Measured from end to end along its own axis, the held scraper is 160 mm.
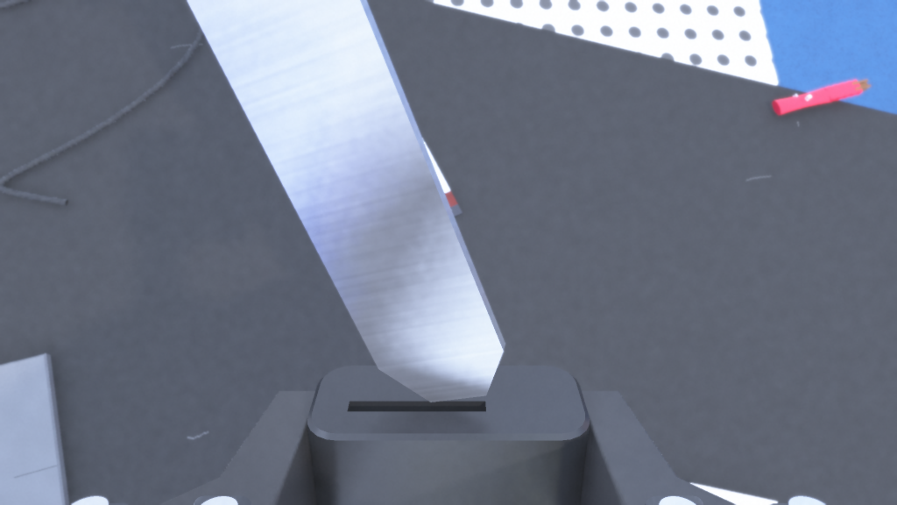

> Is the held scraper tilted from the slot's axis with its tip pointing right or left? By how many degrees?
Right, 21 degrees
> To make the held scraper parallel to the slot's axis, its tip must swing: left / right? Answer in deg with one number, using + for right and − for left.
-21
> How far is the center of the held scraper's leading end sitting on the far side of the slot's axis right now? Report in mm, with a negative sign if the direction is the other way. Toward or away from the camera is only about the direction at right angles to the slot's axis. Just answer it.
-0.2
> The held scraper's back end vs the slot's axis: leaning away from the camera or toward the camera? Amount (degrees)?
Toward, 1 degree
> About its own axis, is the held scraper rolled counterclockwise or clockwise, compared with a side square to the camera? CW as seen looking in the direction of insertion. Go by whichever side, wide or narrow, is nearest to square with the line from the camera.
Clockwise
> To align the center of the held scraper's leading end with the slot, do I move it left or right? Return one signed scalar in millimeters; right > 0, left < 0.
-6.4
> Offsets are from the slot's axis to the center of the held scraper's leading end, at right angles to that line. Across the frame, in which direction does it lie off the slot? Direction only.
right
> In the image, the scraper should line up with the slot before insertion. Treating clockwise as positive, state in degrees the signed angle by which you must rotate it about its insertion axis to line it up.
-15°
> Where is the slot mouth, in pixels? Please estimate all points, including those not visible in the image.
(417, 406)
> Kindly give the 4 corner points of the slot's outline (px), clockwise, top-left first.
(349, 401), (485, 401), (486, 411), (347, 411)
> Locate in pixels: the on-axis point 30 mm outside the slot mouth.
(412, 226)
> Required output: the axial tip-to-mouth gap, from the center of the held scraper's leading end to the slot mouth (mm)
1.8 mm
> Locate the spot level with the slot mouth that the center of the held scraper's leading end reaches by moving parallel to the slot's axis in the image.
(458, 406)
